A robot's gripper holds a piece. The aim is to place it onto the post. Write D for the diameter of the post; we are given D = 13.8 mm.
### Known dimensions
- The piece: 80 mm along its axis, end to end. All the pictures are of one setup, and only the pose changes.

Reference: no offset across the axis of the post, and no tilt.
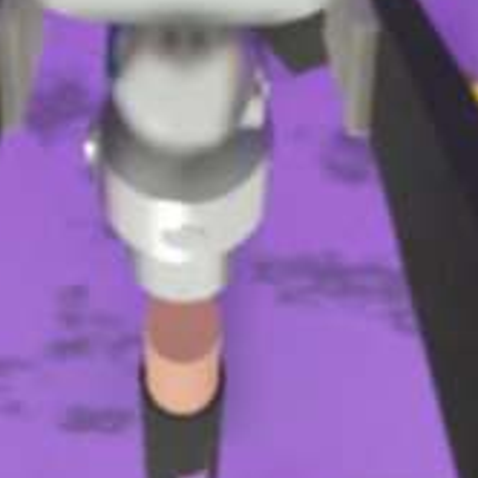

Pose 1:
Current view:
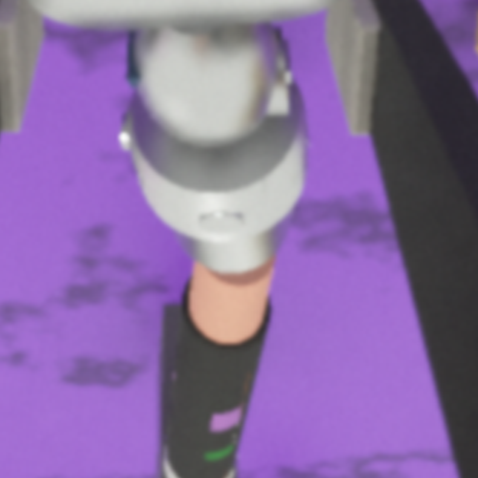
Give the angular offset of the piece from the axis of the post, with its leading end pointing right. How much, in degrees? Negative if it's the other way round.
8
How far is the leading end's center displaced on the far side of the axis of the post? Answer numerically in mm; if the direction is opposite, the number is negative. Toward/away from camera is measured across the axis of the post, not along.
-0.9
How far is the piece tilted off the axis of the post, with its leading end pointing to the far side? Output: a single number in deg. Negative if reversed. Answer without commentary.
6
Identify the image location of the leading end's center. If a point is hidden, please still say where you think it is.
(230,210)
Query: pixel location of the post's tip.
(236,245)
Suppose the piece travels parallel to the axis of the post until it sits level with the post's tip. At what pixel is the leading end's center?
(224,247)
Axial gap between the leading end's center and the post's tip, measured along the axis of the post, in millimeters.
12.5 mm

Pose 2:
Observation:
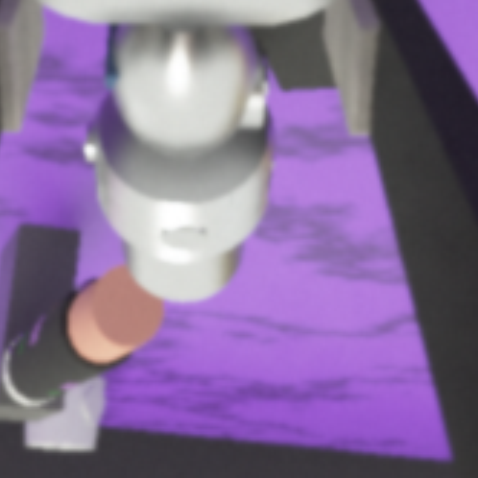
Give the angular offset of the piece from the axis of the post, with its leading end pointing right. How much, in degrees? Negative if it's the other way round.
16
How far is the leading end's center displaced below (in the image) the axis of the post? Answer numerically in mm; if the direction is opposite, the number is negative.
-4.6
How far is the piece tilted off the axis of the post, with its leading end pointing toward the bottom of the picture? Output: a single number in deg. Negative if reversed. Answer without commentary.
16
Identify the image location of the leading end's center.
(182,238)
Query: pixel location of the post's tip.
(128,304)
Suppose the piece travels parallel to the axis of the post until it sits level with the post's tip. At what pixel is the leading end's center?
(131,277)
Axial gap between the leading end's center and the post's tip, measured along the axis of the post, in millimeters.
33.0 mm

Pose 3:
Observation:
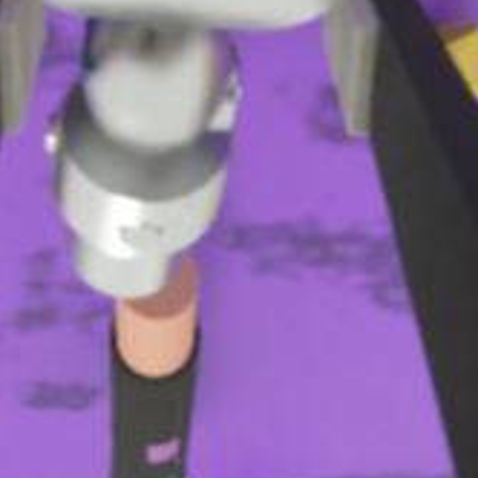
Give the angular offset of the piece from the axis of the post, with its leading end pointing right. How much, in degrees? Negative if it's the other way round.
-5
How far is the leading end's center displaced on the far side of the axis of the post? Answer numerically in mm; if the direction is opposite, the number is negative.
0.3
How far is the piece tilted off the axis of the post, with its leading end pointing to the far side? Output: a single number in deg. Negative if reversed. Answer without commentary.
0
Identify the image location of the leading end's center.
(127,234)
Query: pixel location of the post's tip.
(157,277)
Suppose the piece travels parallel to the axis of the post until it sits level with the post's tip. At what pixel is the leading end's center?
(127,275)
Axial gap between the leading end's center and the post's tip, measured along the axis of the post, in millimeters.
13.4 mm

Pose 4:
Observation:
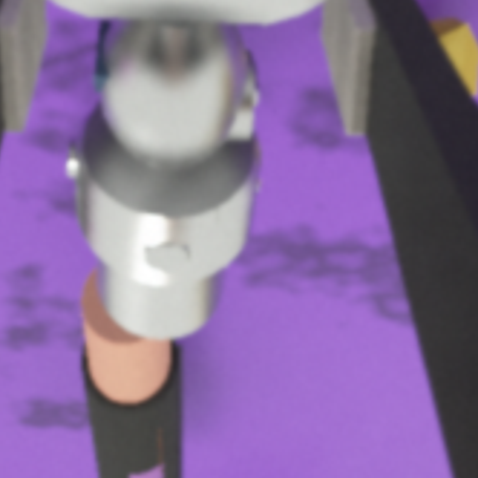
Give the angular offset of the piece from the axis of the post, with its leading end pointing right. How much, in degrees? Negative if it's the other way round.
-3
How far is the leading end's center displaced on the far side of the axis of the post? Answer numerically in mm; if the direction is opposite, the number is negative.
0.1
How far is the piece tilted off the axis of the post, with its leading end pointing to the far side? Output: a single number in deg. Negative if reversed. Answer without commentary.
-6
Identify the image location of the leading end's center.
(160,275)
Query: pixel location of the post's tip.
(124,297)
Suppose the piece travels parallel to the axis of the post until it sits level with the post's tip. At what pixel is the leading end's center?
(160,294)
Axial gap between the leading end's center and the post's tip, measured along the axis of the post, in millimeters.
6.1 mm

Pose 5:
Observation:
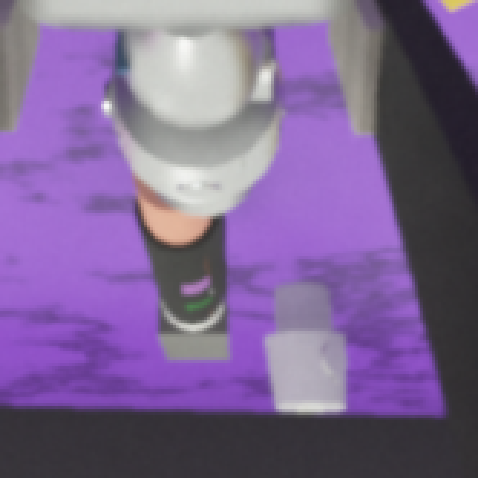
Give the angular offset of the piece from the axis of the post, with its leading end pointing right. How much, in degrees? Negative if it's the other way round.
0
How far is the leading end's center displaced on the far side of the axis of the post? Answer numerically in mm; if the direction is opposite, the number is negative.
-0.6
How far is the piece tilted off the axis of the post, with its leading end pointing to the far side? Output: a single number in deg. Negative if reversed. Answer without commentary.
0
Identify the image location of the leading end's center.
(202,156)
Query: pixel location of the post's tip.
(171,170)
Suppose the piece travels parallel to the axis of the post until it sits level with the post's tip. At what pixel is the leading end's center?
(203,169)
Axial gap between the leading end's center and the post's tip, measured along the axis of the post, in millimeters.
7.4 mm

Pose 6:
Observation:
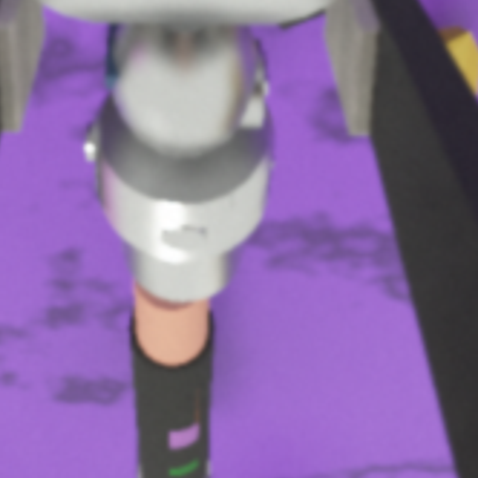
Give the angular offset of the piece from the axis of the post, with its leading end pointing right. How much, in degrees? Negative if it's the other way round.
0
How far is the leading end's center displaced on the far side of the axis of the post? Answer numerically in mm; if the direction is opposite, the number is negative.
-6.2
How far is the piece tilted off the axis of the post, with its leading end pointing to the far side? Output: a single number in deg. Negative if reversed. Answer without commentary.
0
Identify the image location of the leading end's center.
(182,238)
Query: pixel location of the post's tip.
(171,271)
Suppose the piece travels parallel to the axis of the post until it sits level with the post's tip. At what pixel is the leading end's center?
(182,306)
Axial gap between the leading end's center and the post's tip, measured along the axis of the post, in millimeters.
23.4 mm

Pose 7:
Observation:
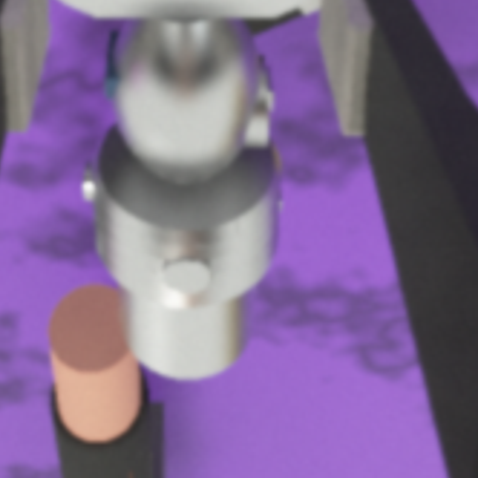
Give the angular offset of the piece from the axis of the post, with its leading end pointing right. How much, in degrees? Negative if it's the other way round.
0
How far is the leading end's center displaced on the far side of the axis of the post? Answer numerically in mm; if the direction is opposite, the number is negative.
-4.2
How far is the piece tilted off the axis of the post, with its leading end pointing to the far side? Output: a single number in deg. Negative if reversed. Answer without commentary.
-8
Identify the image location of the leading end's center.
(187,314)
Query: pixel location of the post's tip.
(92,326)
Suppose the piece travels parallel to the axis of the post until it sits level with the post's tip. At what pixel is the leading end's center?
(186,347)
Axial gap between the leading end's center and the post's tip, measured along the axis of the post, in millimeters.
9.2 mm
